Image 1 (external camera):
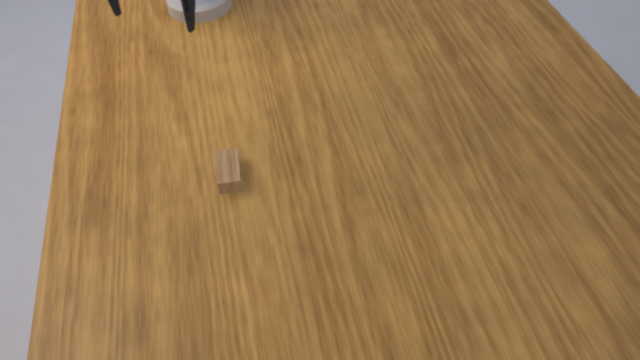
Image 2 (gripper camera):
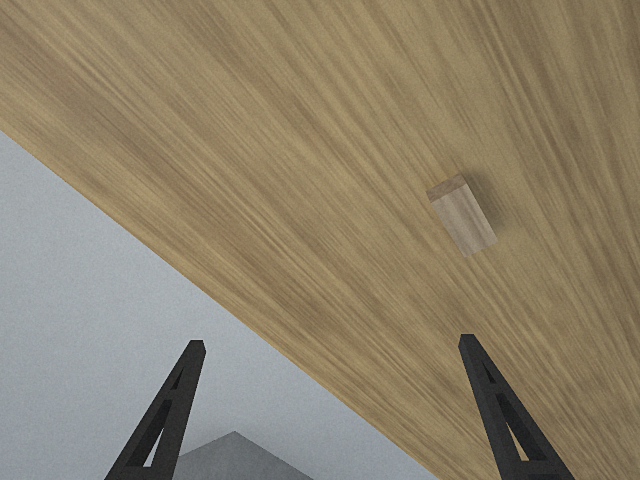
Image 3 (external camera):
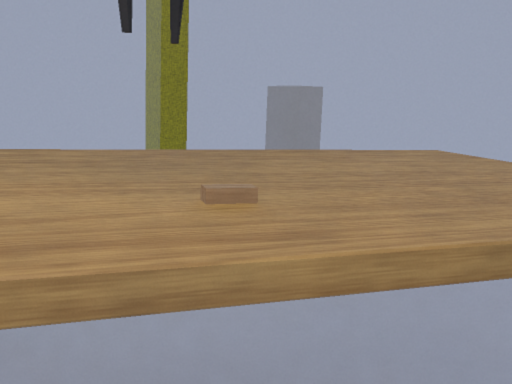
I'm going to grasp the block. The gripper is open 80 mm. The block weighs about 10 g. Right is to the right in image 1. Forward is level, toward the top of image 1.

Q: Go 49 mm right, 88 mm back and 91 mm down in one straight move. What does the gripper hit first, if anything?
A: Nothing
